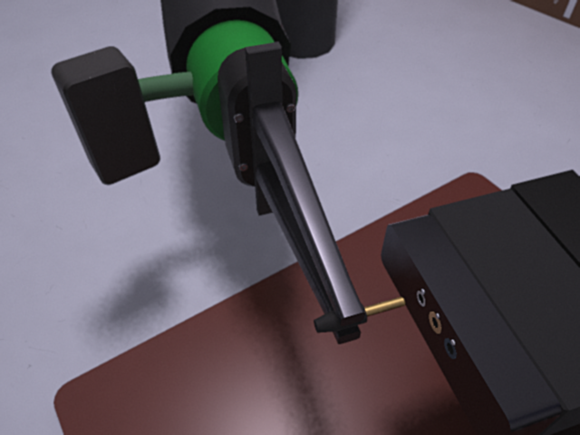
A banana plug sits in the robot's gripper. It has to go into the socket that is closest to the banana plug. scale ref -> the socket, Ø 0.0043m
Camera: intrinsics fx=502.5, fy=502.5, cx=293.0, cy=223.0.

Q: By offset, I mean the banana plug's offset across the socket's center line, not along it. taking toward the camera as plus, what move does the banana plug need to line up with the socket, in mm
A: -1.7 mm
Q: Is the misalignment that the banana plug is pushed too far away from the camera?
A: No
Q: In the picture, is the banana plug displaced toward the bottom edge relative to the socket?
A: No
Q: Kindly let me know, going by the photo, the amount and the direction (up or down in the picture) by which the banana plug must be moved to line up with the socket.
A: Down, 0.9 mm
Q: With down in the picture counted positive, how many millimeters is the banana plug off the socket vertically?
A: -0.9 mm
